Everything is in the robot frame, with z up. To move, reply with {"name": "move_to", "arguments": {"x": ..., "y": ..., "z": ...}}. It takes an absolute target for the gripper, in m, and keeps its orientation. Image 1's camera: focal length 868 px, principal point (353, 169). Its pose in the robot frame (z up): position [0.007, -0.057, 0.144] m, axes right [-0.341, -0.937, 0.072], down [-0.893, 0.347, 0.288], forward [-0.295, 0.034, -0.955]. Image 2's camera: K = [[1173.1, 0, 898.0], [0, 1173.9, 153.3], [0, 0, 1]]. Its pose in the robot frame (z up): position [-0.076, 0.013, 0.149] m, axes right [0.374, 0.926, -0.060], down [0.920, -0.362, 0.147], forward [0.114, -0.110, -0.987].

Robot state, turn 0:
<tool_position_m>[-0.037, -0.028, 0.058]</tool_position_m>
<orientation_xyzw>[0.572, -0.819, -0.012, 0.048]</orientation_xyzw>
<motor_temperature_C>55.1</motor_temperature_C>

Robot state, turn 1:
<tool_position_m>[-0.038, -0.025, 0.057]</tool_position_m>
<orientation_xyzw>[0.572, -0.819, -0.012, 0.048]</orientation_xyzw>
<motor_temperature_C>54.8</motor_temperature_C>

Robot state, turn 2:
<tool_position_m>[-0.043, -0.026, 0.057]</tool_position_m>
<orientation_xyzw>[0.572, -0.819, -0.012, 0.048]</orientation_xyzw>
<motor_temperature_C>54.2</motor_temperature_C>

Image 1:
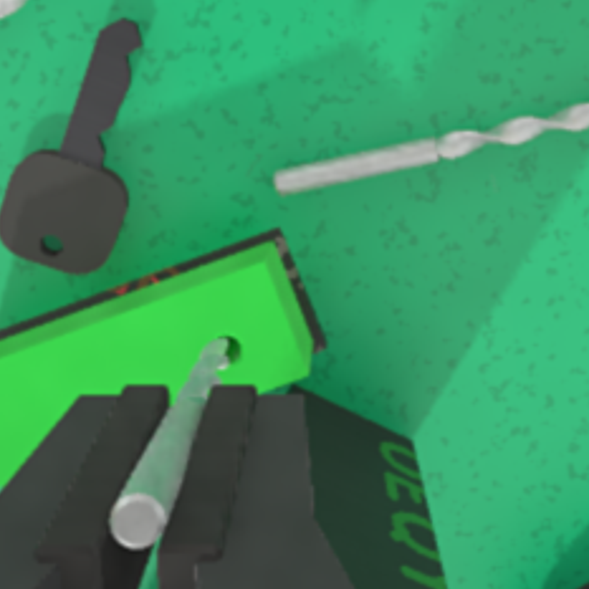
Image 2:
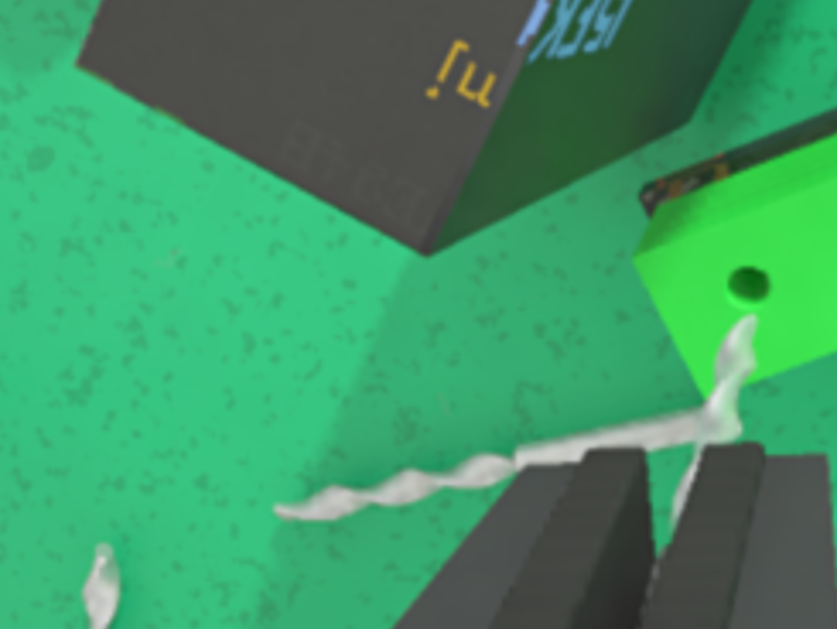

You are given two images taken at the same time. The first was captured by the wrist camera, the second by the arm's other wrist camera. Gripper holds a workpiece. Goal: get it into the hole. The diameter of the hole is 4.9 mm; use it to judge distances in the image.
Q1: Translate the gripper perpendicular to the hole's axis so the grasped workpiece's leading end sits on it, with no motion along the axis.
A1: {"name": "move_to", "arguments": {"x": -0.045, "y": -0.025, "z": 0.057}}
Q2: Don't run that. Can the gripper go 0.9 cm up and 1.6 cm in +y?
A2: {"name": "move_to", "arguments": {"x": -0.043, "y": -0.010, "z": 0.066}}
